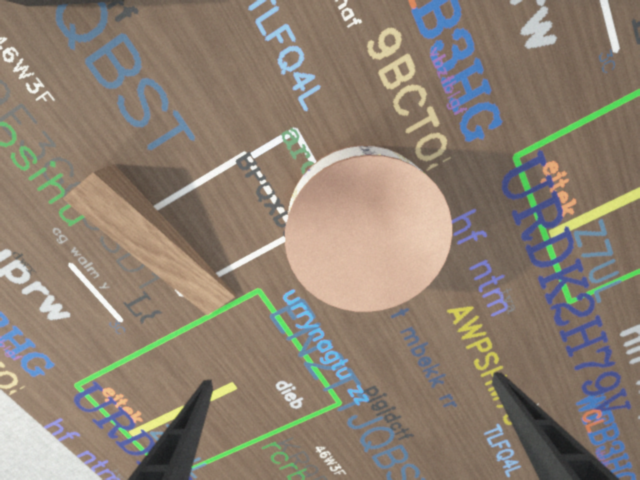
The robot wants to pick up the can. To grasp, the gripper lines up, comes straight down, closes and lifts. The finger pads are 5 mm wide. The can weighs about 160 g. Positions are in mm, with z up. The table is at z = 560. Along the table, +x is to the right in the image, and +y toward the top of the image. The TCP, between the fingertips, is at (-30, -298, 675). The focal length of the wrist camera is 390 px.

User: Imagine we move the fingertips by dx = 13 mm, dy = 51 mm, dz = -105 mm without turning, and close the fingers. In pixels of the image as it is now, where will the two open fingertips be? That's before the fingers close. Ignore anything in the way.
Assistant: (275, 169) and (450, 164)

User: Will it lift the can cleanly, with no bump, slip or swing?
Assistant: No

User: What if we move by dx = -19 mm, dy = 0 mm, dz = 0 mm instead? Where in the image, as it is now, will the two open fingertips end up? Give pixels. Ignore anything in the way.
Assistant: (156, 385) and (436, 378)

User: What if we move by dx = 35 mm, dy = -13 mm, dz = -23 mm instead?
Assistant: (316, 369) and (549, 363)

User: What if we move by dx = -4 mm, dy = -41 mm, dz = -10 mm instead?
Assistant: (219, 448) and (453, 441)
